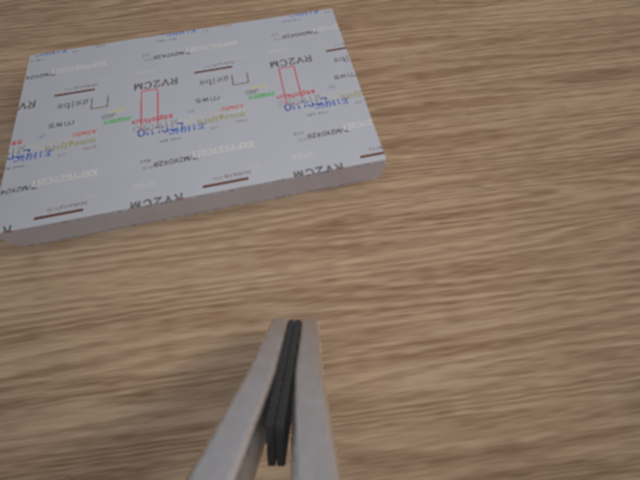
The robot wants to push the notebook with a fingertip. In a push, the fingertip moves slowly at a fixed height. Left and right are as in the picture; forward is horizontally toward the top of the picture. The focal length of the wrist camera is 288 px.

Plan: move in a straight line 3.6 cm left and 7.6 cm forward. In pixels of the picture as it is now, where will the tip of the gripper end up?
(217, 148)

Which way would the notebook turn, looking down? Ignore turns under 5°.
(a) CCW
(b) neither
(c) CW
b

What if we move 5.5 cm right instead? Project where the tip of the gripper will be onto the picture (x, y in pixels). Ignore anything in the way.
(460, 334)

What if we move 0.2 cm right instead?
(300, 334)

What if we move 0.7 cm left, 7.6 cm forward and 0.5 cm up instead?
(282, 139)
